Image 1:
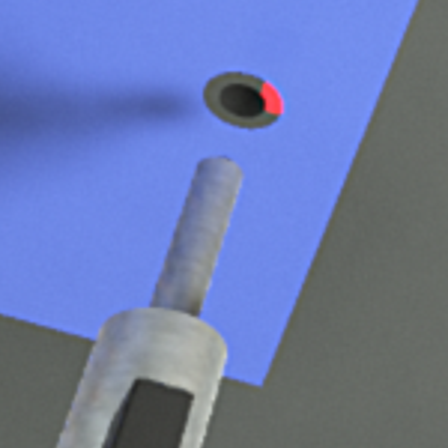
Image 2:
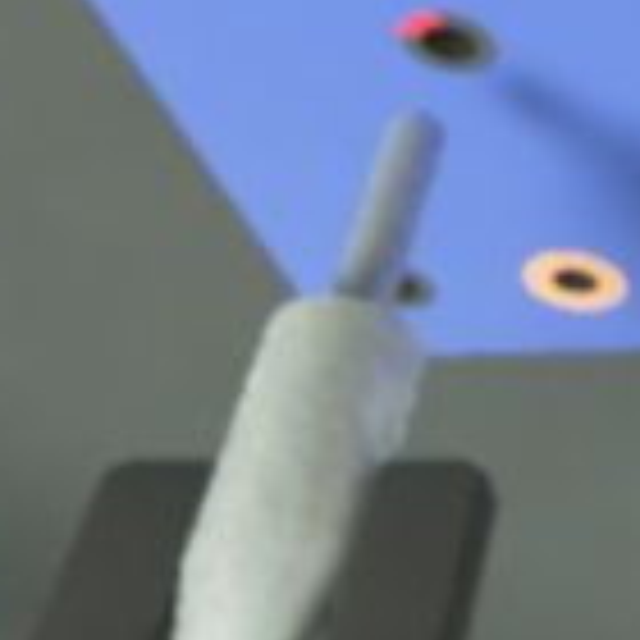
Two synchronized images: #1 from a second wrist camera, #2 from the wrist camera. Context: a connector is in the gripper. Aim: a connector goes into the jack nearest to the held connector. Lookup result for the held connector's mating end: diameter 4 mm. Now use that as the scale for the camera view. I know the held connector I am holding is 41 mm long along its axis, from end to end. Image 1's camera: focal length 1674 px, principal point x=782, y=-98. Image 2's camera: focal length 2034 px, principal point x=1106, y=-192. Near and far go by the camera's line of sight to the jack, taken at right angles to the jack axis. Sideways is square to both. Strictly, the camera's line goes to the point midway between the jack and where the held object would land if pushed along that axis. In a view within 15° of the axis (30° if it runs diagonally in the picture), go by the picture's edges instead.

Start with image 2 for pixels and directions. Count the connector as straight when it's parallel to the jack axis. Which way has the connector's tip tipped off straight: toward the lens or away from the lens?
Away from the lens, by 4°.

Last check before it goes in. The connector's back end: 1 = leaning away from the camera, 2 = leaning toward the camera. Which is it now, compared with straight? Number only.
2

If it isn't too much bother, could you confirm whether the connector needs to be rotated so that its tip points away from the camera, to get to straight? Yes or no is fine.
No
